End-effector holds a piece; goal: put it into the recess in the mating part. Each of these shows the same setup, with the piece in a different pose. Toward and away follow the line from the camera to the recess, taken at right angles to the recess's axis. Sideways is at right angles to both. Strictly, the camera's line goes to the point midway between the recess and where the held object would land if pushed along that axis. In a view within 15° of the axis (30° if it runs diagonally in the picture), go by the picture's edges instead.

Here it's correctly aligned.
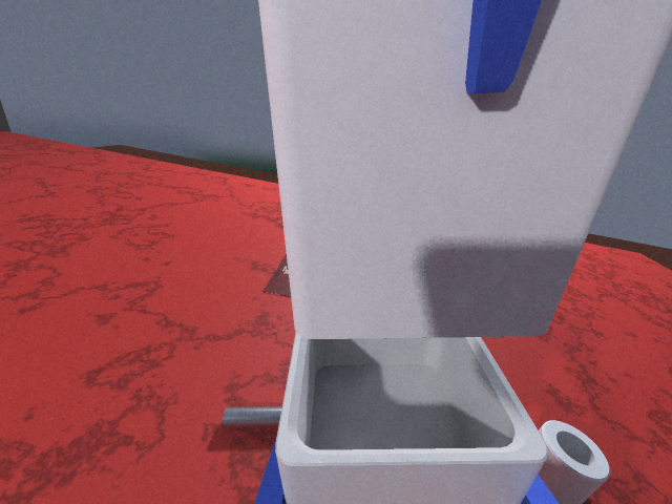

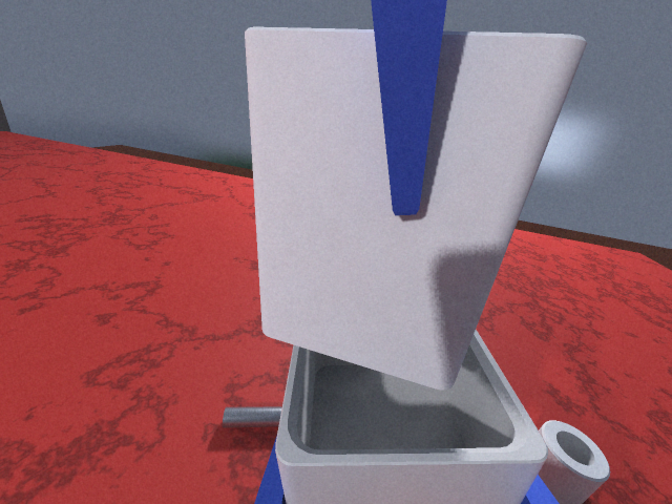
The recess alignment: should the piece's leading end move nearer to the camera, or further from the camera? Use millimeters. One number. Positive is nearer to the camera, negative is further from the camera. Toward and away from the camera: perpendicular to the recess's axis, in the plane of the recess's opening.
6
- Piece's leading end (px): (369, 303)

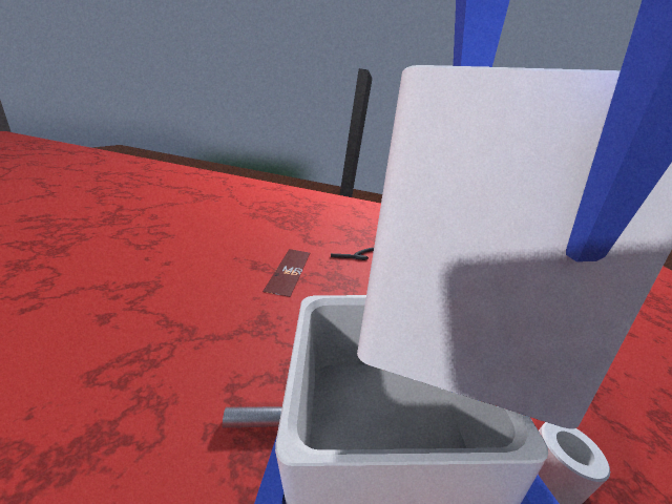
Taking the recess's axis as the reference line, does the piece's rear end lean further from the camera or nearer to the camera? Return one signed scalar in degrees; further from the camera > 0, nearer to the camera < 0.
10.0
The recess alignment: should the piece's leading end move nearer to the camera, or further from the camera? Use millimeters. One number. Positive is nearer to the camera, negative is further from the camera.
7
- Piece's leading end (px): (453, 335)

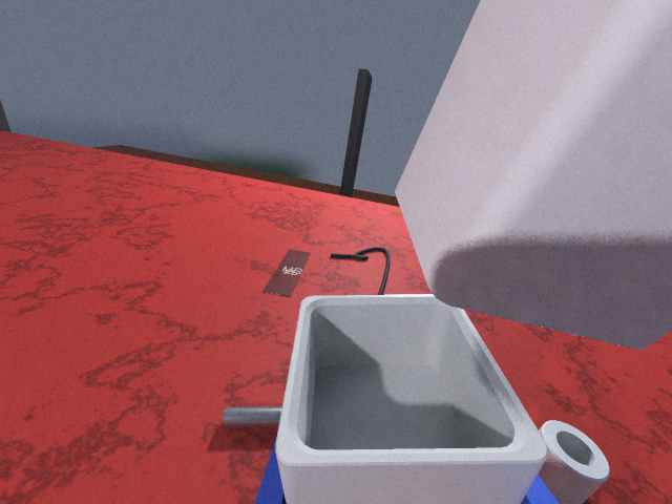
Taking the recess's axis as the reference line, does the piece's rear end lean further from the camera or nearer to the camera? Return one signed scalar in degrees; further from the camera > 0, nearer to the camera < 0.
-1.0
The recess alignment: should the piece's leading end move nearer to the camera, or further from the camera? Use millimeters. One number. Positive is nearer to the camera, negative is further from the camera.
10
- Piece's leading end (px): (494, 253)

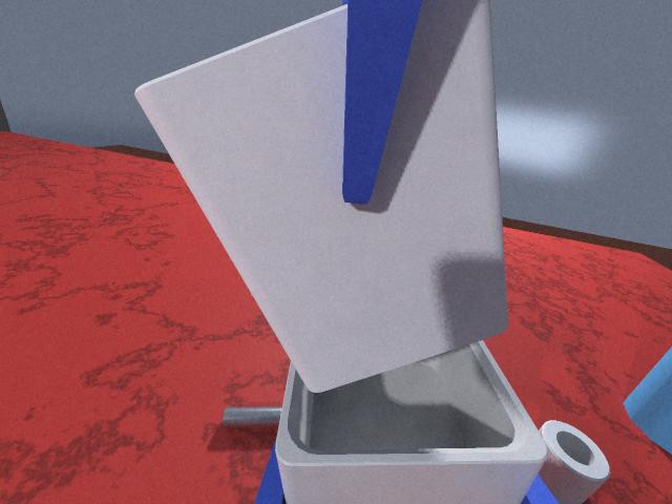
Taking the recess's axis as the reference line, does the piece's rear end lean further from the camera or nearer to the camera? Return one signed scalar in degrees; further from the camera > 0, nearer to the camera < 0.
-5.0
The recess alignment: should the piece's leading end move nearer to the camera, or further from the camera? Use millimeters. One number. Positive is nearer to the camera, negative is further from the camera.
4
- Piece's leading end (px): (382, 299)
